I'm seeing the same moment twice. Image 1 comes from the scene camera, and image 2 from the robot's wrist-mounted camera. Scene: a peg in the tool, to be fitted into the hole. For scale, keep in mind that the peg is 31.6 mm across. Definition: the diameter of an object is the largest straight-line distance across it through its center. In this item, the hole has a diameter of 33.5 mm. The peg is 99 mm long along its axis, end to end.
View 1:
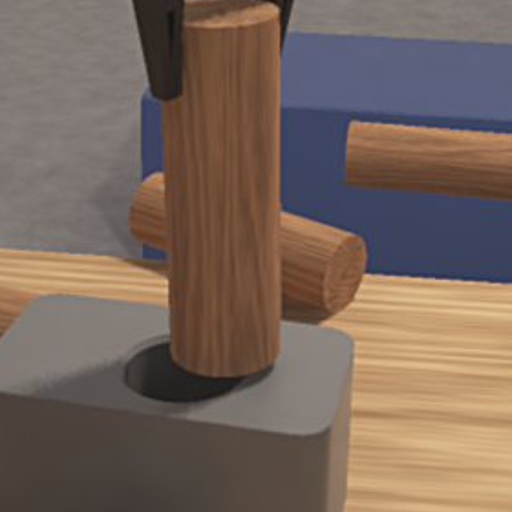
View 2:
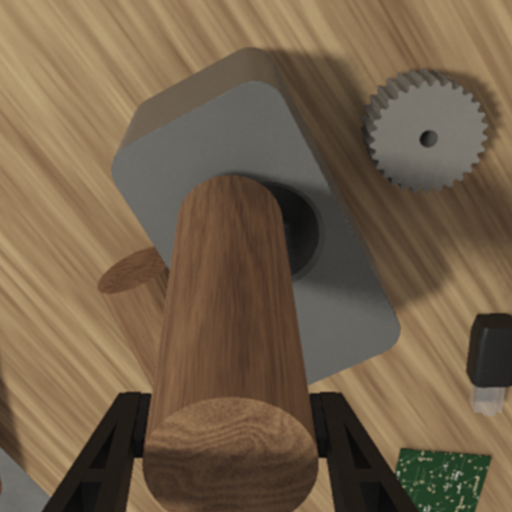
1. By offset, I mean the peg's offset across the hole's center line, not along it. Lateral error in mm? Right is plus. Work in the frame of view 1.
12.1 mm

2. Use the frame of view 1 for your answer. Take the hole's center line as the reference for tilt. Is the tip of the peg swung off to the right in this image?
Yes.

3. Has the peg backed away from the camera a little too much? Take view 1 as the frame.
Yes
